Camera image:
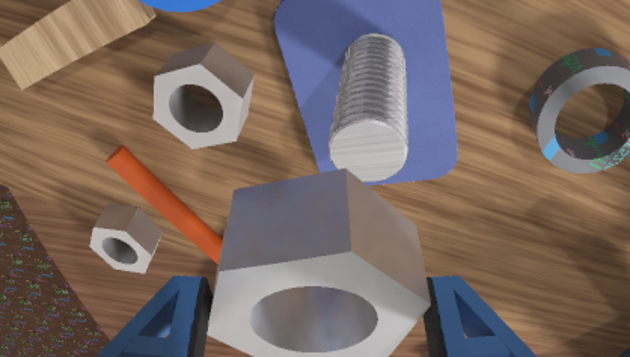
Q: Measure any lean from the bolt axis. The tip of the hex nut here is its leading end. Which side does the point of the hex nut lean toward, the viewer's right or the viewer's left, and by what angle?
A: The viewer's left, 7.8°
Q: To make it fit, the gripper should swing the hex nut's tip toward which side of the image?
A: Right
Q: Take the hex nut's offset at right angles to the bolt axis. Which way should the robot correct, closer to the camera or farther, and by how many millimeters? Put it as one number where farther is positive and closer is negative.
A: +6.0 mm
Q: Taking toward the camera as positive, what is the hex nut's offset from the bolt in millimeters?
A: 6.0 mm
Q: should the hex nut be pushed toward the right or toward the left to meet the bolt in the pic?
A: toward the right
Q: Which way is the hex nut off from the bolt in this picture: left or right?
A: left
